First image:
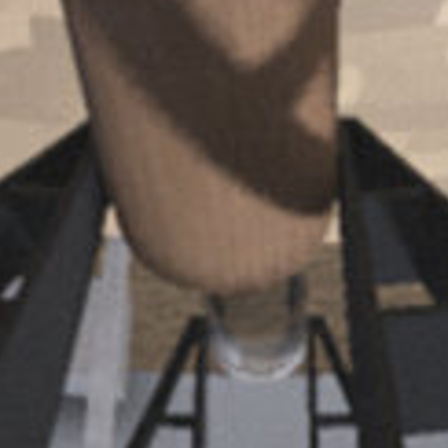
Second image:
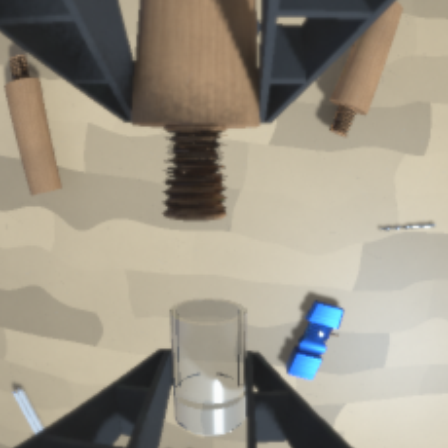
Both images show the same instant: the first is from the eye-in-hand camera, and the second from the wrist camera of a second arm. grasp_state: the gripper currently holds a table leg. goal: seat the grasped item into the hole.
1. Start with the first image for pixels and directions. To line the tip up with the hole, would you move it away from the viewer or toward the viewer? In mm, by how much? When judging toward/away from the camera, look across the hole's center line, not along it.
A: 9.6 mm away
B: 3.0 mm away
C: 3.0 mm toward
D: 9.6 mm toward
B

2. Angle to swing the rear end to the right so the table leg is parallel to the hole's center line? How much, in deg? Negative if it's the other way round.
0
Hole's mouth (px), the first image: x=254, y=293
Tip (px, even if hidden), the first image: x=231, y=258
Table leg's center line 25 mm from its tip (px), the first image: x=223, y=189
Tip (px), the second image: x=194, y=216
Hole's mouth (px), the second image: x=208, y=310
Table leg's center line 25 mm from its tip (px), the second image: x=195, y=113
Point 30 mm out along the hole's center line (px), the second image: x=207, y=197
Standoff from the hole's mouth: 25.8 mm
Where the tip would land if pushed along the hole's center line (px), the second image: x=196, y=315
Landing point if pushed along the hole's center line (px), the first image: x=238, y=309

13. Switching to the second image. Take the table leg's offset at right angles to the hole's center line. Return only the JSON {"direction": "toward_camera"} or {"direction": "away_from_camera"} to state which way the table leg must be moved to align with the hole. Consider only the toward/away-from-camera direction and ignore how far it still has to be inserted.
{"direction": "away_from_camera"}
